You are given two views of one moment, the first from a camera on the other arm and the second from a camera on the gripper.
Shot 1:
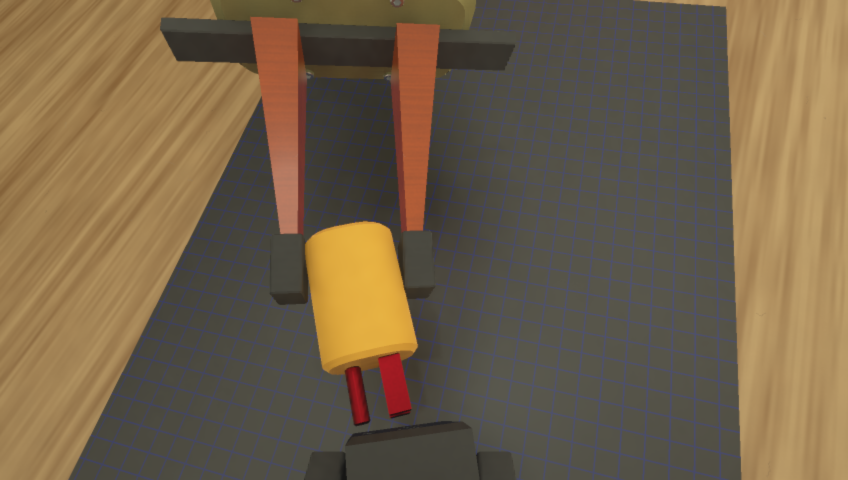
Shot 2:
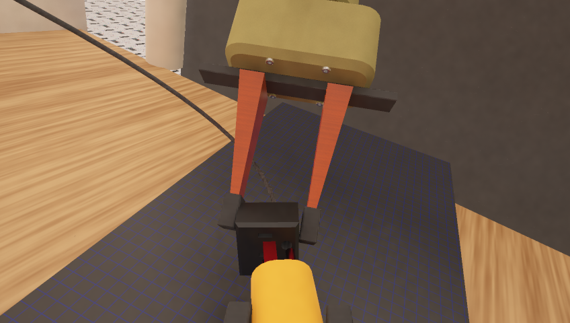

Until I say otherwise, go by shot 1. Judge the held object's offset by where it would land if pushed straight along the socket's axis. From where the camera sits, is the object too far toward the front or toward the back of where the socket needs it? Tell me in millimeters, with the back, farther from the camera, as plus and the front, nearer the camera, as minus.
+1.1 mm
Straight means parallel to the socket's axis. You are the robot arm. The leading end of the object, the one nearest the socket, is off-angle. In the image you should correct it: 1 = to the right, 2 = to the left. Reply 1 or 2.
2
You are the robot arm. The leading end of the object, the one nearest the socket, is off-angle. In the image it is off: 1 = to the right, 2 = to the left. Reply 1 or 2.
1
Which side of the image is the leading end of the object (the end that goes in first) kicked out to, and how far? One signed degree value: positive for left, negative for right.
-6.4°
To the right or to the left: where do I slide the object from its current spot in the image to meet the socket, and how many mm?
To the right, 1.8 mm
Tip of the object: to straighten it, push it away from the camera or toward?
Away
